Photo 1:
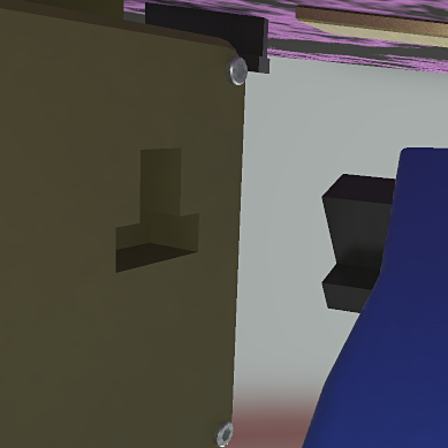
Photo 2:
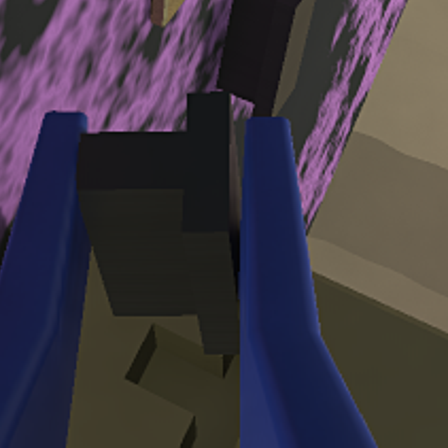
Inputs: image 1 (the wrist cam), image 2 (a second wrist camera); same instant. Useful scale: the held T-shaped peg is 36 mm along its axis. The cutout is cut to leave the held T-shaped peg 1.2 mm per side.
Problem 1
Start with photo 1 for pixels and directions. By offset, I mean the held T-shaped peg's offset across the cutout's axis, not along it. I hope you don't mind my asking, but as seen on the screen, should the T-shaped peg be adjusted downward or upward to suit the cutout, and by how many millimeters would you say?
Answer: Downward, 1.0 mm

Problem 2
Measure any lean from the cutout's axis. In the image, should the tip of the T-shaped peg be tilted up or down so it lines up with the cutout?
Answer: up

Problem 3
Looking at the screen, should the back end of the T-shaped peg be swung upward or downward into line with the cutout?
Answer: downward

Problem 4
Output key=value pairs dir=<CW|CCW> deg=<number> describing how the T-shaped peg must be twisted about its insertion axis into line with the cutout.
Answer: dir=CW deg=25

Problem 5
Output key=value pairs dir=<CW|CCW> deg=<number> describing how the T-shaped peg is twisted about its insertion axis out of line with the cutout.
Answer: dir=CCW deg=25

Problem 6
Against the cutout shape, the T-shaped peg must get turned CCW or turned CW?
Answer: CW
